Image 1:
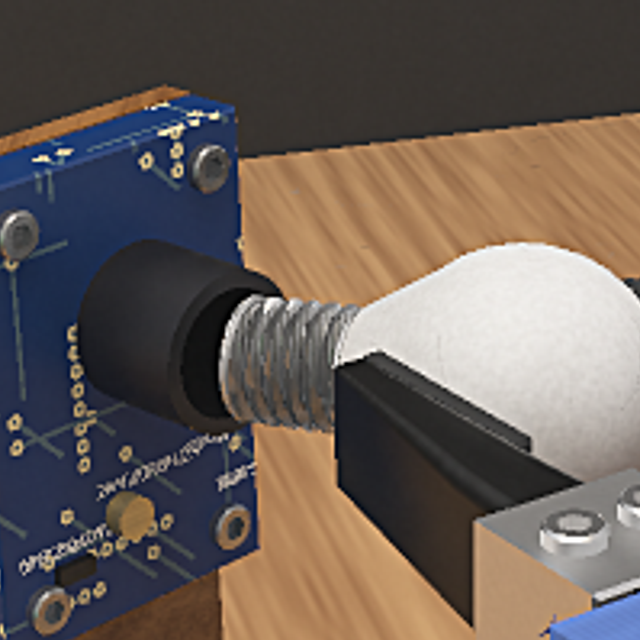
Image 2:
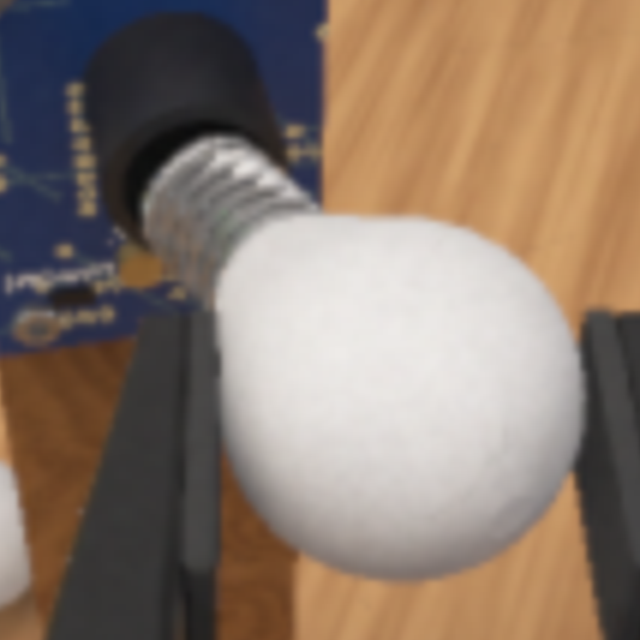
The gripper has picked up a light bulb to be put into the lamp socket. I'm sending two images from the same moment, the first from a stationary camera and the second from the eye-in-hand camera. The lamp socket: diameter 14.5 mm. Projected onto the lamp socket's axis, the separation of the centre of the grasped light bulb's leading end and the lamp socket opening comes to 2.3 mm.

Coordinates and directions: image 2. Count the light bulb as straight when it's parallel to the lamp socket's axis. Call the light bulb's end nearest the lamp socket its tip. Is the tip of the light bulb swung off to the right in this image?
No.
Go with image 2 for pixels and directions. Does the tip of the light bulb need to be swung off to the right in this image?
Yes.
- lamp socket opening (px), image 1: (231, 353)
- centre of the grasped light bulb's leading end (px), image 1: (247, 358)
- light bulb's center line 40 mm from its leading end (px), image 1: (601, 399)
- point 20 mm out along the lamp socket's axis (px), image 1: (364, 402)
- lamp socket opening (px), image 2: (197, 182)
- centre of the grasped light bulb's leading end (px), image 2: (202, 197)
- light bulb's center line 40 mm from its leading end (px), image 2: (461, 465)
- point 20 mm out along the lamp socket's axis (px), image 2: (239, 328)
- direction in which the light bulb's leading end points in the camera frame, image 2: [-0.52, -0.60, 0.61]
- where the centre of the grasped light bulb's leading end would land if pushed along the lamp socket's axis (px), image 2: (198, 182)
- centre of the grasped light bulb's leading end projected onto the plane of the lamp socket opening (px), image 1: (232, 352)
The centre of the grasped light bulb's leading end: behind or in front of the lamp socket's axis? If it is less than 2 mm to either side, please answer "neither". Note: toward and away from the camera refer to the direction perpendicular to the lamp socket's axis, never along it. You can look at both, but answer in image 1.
neither
